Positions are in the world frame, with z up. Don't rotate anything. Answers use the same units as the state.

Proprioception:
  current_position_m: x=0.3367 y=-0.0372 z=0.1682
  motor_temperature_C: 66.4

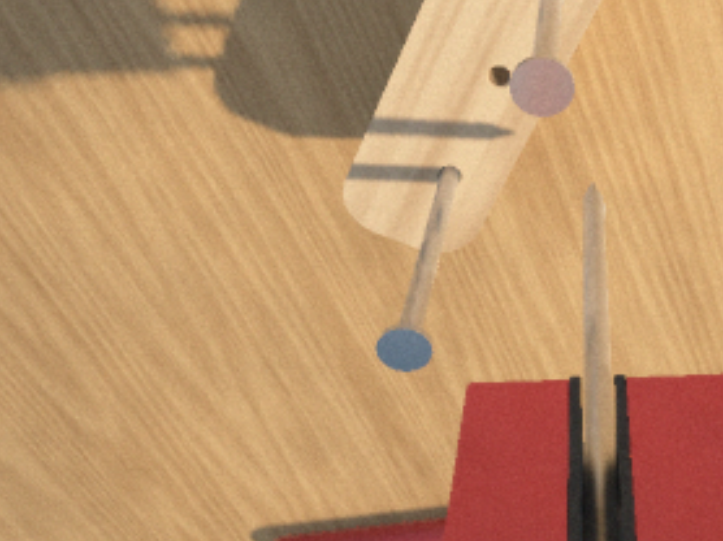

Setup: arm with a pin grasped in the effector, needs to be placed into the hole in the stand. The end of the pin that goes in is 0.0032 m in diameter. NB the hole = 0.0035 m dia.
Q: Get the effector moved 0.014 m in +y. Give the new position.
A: x=0.3367 y=-0.0232 z=0.1682
